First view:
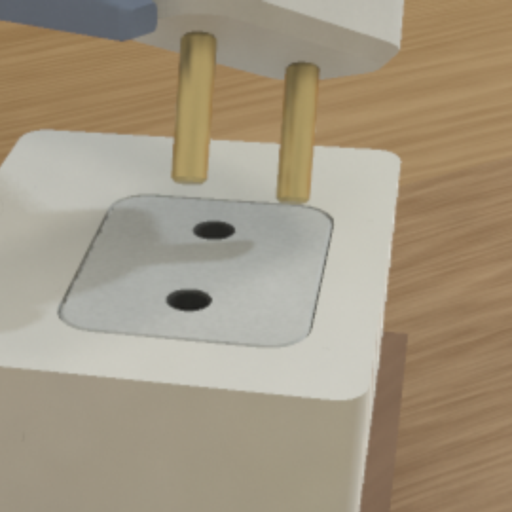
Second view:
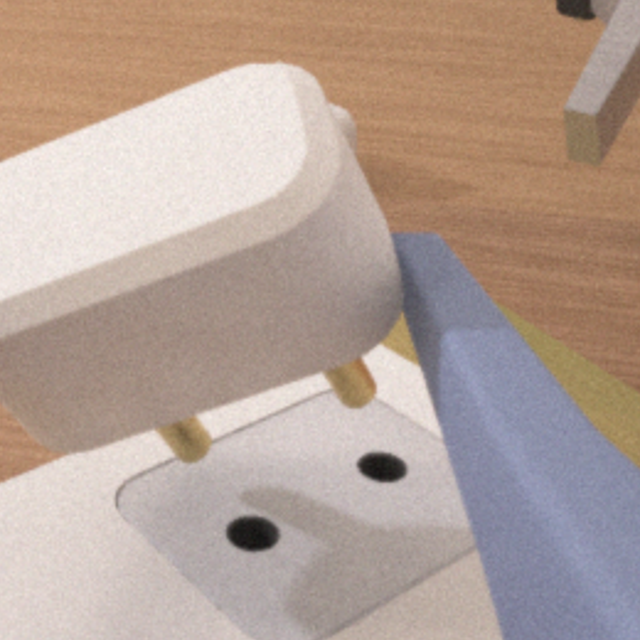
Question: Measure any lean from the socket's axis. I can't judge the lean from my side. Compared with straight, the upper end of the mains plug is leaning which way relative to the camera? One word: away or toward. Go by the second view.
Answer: toward
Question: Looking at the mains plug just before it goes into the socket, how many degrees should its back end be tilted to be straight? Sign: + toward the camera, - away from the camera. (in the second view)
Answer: -25.0°
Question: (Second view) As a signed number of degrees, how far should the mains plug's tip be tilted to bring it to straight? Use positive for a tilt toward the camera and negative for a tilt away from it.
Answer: +25.0°
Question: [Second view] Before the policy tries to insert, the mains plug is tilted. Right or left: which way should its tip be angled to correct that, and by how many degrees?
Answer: Left, 21.5 degrees
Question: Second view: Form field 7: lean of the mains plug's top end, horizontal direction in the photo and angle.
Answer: Left, 21.5°
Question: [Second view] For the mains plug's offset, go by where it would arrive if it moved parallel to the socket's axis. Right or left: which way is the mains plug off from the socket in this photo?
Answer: It's off to the left.
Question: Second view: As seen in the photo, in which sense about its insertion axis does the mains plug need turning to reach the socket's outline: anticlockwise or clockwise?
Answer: anticlockwise
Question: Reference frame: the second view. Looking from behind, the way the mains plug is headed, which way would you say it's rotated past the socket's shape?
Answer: Clockwise.
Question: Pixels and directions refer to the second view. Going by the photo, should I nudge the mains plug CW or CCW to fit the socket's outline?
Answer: Nudge it 35.9° CCW.
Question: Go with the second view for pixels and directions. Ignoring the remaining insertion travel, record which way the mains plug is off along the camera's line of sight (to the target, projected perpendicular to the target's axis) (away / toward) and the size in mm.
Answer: Away, 1.2 mm
